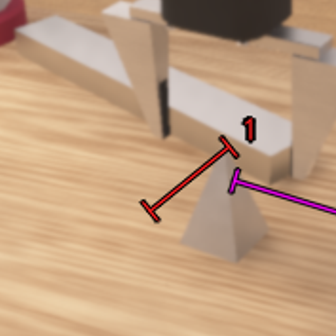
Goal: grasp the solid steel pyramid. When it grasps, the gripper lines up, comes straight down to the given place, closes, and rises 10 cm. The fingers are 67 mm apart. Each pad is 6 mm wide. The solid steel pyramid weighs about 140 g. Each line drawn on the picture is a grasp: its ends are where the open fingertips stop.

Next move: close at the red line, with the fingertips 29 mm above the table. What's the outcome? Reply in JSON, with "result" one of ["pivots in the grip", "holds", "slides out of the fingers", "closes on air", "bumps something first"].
{"result": "closes on air"}
